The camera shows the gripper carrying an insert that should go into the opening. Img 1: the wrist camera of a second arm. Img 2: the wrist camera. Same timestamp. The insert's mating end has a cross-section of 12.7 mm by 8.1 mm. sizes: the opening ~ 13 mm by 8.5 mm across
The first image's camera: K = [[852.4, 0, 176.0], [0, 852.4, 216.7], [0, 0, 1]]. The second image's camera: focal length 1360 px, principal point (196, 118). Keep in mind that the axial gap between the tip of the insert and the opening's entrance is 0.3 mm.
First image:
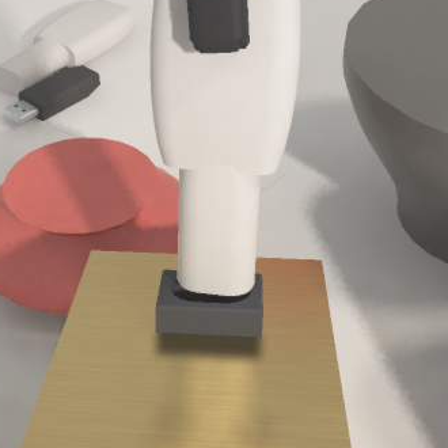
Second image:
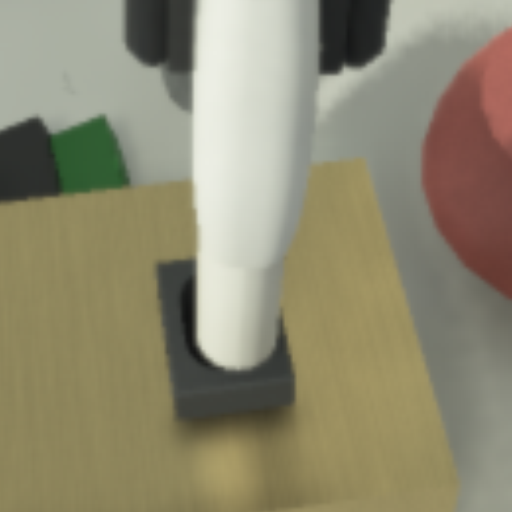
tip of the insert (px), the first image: (215, 283)
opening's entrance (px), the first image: (210, 288)
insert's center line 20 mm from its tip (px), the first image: (220, 168)
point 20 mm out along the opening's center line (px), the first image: (213, 175)
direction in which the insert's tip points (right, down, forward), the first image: [-0.02, 0.92, 0.39]
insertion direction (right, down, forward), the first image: [-0.01, 0.90, 0.43]
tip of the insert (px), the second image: (236, 319)
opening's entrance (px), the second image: (222, 317)
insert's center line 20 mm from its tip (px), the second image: (243, 196)
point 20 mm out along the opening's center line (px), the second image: (217, 194)
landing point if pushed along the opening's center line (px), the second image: (236, 321)
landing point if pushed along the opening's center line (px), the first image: (215, 285)

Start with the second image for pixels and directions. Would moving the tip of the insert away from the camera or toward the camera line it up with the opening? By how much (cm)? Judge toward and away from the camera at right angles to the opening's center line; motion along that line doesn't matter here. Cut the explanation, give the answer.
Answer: away, 0.1 cm

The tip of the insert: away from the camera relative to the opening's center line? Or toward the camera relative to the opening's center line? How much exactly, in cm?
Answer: toward, 0.1 cm

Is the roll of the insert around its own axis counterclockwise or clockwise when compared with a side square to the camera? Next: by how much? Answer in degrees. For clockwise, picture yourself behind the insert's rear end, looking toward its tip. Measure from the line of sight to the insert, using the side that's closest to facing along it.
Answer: counterclockwise, 4°

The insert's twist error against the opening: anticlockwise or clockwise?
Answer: The twist error is clockwise.
